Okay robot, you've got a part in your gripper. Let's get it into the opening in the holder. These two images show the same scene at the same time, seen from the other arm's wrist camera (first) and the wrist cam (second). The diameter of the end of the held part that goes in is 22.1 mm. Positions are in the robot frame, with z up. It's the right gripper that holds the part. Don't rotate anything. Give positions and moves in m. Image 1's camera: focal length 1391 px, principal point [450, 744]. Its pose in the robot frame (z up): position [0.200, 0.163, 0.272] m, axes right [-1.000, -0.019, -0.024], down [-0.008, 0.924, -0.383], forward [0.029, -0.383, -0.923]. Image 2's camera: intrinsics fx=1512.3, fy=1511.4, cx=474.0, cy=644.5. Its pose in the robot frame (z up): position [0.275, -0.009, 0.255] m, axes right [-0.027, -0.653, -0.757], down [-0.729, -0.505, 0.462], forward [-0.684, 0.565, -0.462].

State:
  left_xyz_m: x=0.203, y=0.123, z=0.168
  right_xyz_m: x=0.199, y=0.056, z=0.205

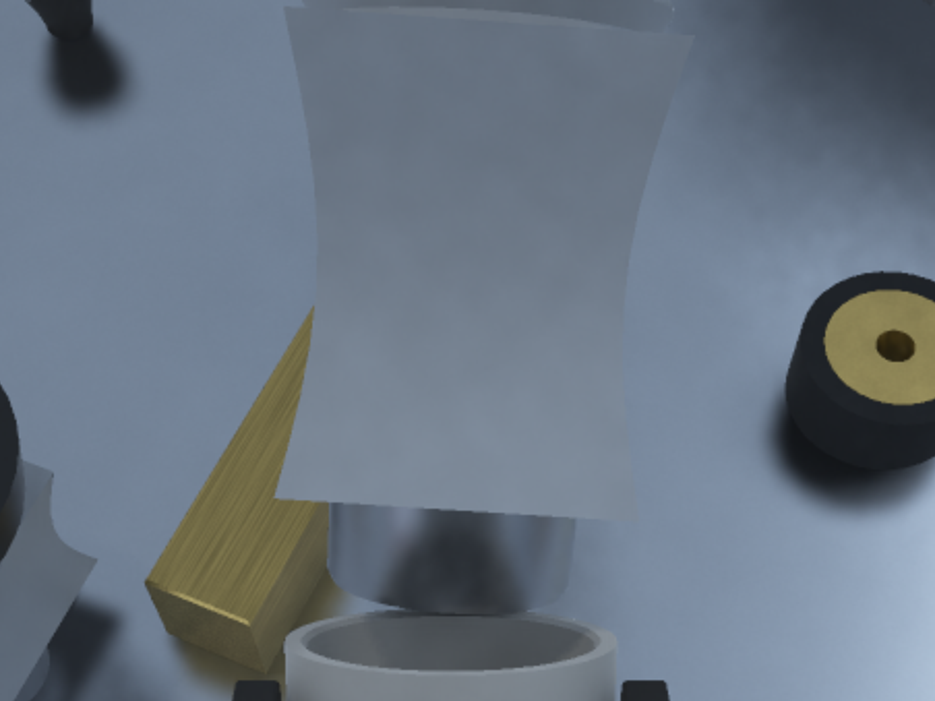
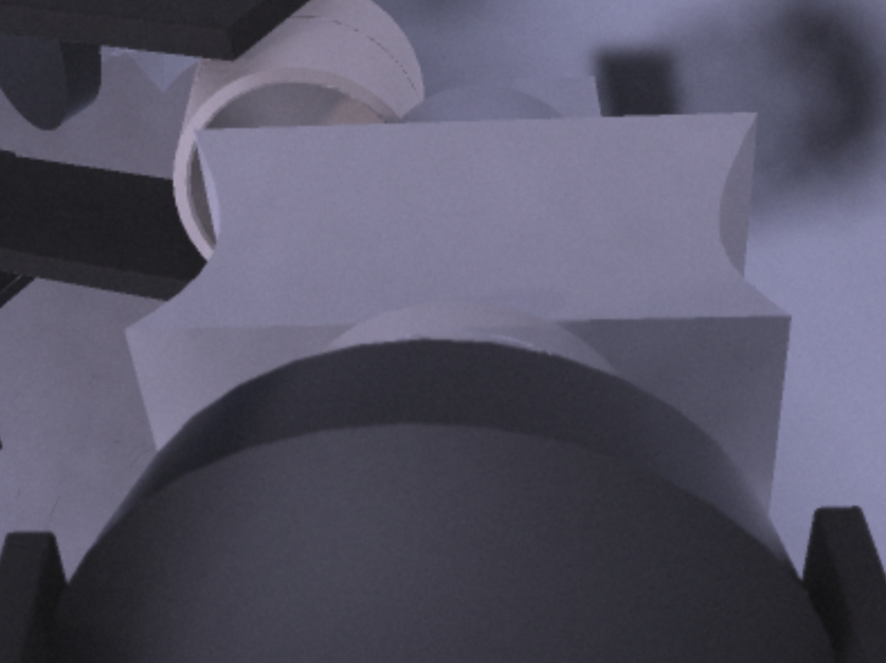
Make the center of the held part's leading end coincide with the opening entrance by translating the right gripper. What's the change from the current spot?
x=-0.001, y=0.013, z=0.014
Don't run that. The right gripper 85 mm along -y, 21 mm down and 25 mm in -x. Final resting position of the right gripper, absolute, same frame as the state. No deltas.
x=0.174, y=-0.029, z=0.184
